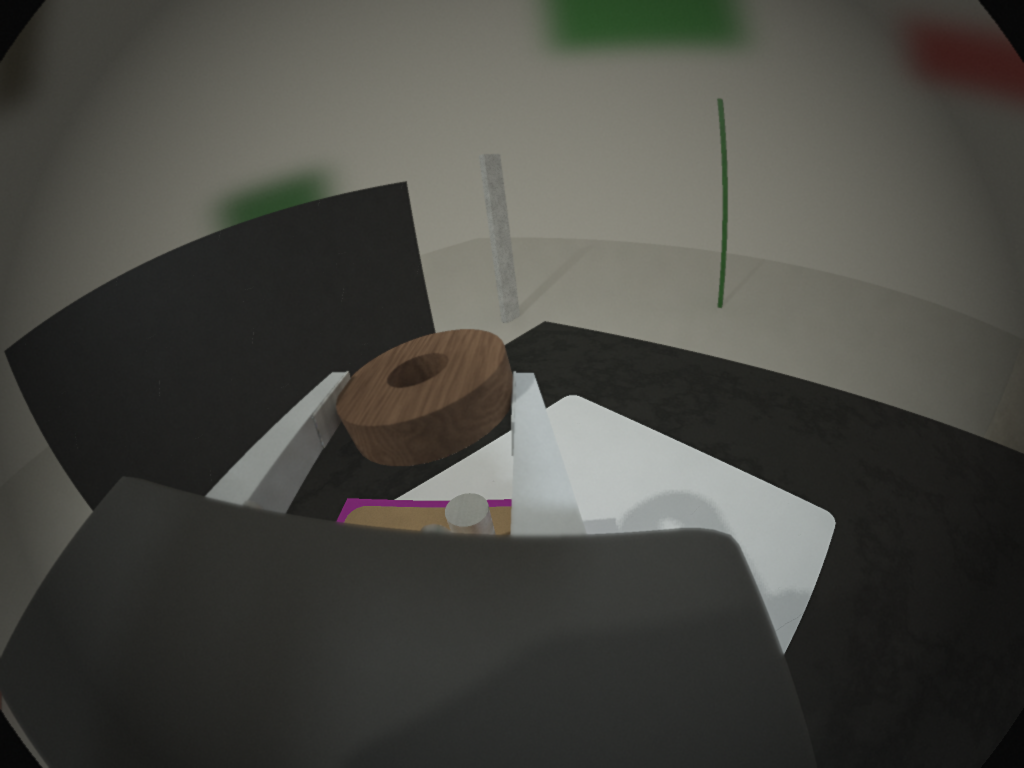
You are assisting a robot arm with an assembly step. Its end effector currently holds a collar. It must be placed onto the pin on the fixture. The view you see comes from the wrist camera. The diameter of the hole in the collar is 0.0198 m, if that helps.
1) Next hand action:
Tilt the collar's rear end 6.4° right, pivoting on its bottom. Shift the collar 1.6 mm right and 6.9 mm away from the camera. Then push it straight on.

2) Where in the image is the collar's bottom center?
(432, 407)

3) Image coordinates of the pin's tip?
(466, 509)

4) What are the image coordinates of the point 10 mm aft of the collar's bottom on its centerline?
(421, 380)

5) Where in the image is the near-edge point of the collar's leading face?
(445, 457)

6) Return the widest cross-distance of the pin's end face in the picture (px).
44 px

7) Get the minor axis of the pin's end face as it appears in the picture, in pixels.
32 px

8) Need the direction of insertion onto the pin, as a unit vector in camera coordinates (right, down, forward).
[0.12, 0.86, 0.50]

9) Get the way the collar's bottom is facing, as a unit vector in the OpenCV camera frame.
[0.23, 0.83, 0.50]

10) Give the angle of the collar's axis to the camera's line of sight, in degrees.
60.5°

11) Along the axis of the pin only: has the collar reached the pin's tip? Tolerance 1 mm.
no

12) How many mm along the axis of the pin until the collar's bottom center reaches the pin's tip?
56.7 mm

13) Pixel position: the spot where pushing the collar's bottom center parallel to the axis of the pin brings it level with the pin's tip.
(466, 522)

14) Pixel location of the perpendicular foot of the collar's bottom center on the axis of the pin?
(434, 395)
